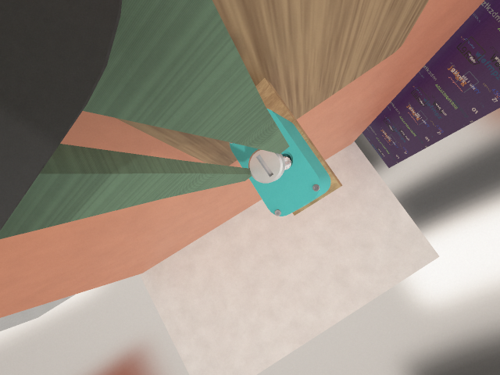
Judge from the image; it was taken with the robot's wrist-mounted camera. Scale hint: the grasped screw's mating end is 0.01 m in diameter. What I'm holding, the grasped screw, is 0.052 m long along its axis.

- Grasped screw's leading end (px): [284, 163]
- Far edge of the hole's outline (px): [277, 159]
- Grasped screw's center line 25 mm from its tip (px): [276, 164]
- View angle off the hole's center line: 18°
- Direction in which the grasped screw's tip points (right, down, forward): [0.32, -0.13, 0.94]
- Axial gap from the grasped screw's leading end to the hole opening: 4 mm
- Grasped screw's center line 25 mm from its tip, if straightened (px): [272, 162]
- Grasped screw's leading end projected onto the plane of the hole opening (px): [286, 163]
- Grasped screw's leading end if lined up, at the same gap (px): [282, 160]
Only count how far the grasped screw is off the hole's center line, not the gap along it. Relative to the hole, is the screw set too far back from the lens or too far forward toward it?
Too far forward toward the lens, 2 mm.
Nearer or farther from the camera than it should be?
nearer
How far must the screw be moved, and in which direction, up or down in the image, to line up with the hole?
2 mm up
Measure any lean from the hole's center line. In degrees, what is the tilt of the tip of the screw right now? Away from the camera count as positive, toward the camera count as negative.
+7°
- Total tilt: 7°
